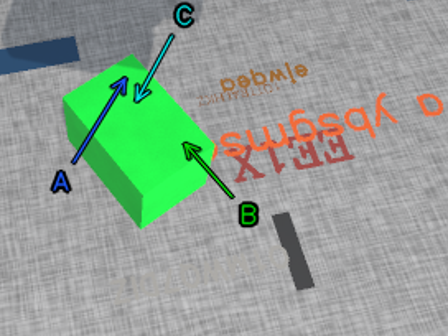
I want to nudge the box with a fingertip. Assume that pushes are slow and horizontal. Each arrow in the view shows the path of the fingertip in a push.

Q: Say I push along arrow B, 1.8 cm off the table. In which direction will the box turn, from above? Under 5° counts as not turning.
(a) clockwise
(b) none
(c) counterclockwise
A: c
